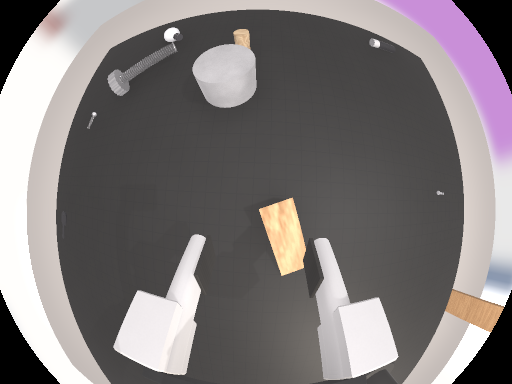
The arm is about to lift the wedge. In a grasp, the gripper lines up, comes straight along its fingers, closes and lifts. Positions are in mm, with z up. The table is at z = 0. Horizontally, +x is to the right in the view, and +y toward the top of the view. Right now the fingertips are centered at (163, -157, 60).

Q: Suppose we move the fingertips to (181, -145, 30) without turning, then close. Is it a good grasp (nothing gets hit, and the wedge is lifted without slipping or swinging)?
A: No.

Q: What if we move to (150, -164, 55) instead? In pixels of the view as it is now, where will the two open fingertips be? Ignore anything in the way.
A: (198, 254) and (284, 259)

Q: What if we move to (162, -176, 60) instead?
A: (212, 273) and (302, 275)

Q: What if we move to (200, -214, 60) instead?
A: (267, 318) and (344, 311)

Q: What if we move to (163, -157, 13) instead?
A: (227, 236) and (292, 238)

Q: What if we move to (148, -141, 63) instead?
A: (191, 223) and (284, 227)

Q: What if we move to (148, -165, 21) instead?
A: (209, 245) and (277, 248)

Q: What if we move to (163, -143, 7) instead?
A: (228, 221) and (291, 223)

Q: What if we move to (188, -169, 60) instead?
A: (250, 265) and (337, 262)
